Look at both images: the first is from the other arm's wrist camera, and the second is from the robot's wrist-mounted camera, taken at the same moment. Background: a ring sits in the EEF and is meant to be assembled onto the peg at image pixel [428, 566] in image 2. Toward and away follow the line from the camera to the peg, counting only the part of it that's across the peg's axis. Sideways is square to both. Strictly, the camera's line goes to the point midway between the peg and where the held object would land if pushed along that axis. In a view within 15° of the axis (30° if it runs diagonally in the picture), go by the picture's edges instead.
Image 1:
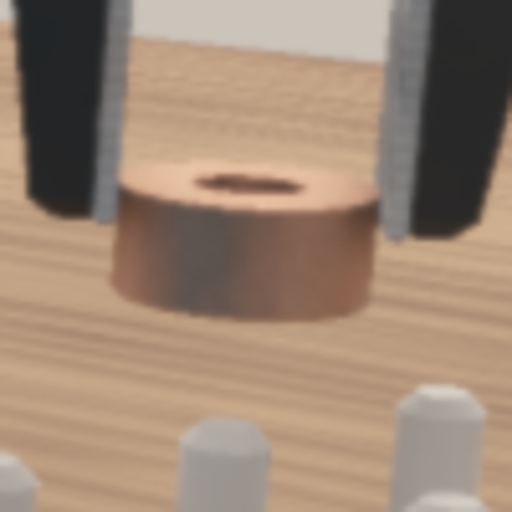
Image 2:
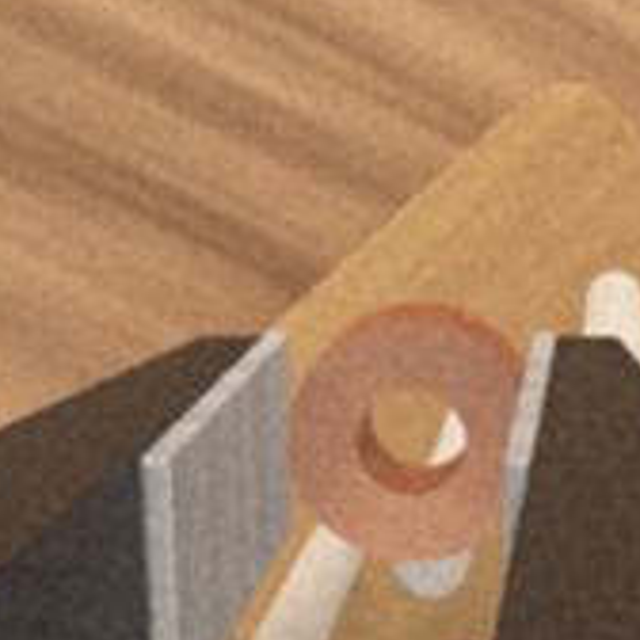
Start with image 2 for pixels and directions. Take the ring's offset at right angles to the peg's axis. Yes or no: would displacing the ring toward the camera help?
No

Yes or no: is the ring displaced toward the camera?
Yes

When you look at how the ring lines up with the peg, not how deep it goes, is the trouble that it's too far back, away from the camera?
No
